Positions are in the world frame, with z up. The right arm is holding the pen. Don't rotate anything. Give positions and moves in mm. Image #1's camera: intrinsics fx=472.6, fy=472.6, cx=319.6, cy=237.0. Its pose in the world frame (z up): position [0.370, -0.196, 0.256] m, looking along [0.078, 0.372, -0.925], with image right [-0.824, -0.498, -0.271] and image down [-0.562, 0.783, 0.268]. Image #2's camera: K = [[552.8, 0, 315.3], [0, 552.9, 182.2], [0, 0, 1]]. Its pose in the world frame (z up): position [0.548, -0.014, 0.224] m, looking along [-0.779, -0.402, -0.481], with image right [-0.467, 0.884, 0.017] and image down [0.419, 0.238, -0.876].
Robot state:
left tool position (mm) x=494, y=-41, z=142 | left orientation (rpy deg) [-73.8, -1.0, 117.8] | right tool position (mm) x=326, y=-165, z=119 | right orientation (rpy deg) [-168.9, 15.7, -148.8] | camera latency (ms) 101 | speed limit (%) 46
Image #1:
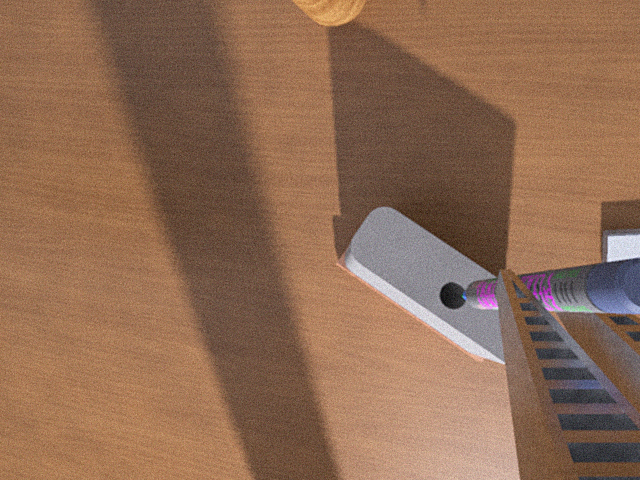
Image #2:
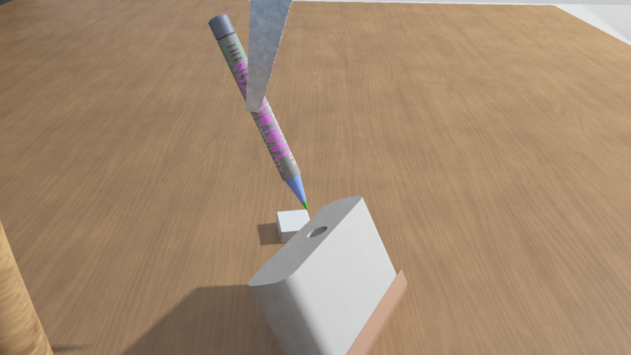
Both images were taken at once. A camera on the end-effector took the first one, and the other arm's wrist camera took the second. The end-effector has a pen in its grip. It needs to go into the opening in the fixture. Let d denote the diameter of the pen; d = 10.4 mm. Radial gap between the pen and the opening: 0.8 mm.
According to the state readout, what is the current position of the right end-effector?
x=326, y=-165, z=119
